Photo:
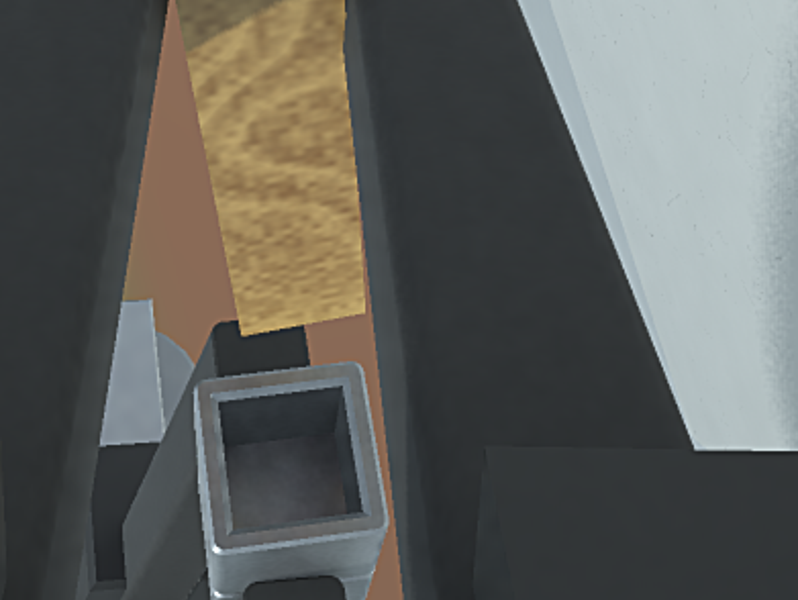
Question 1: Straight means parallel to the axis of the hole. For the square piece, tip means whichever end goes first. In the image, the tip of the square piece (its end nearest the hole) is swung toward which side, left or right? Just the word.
right
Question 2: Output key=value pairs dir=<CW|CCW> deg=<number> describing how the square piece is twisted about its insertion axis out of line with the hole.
dir=CCW deg=2
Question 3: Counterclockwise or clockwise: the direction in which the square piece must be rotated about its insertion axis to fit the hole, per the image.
clockwise
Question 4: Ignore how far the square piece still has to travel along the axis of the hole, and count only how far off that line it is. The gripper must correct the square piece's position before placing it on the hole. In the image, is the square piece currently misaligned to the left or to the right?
To the left
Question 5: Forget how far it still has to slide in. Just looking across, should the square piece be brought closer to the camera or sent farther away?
closer
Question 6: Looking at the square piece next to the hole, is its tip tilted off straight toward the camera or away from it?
Its tip is tilted off toward the camera.
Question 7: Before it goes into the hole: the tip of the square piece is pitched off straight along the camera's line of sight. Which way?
Toward the lens
